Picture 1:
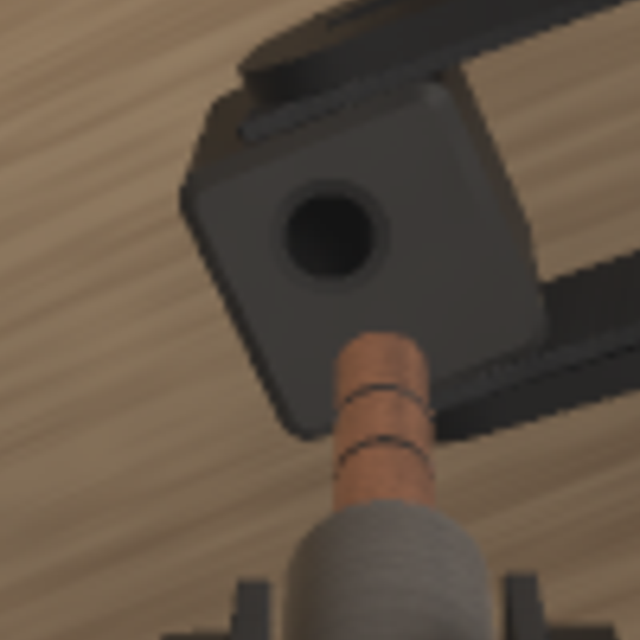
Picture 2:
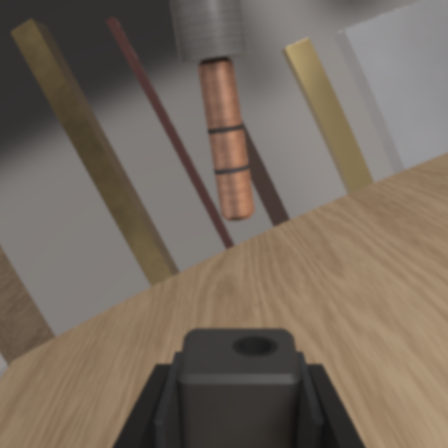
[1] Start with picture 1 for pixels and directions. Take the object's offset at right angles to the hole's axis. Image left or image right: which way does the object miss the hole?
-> Image right

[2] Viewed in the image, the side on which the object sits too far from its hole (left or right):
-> Right

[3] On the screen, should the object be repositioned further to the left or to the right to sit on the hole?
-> It should be repositioned further to the left.

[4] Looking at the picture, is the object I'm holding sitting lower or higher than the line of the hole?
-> lower

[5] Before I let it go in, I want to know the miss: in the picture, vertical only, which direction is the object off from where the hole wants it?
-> Down

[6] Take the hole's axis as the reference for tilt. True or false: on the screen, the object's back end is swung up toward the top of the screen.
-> False
